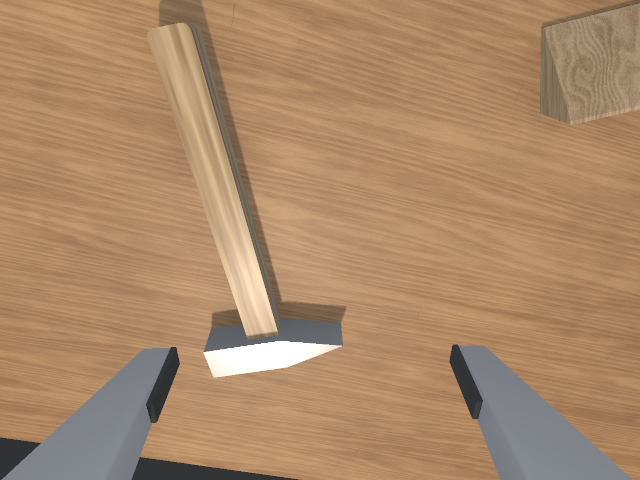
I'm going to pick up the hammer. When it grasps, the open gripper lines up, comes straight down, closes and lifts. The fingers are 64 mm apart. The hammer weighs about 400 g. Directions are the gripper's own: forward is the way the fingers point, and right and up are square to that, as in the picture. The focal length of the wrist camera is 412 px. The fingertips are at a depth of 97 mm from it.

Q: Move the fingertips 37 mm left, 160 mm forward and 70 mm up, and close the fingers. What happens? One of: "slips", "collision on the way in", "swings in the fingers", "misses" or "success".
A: collision on the way in
